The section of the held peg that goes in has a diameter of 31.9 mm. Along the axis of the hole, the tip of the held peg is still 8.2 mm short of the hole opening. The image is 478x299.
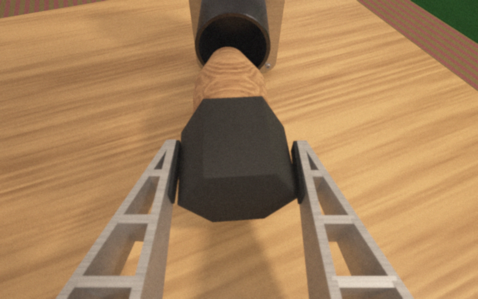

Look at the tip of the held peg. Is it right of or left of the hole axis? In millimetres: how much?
2.4 mm left
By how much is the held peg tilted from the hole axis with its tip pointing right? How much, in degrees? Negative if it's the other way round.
-4.4
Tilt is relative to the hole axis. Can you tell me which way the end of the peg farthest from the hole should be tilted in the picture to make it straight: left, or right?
Left
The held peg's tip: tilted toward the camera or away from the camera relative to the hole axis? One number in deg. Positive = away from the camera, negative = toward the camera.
-1.2
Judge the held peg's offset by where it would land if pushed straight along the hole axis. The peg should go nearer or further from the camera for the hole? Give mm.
Nearer, 1.6 mm.
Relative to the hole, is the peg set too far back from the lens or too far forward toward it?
Too far back from the lens, 1.6 mm.
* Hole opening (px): [232, 49]
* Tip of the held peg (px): [227, 62]
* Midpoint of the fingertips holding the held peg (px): [236, 145]
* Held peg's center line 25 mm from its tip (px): [230, 98]
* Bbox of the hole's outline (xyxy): [198, 16, 266, 76]
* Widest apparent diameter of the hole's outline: 68 px
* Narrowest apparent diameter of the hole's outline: 60 px
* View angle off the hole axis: 33.9 deg
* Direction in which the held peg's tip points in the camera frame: [-0.08, -0.82, 0.57]
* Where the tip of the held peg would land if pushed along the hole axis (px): [227, 52]
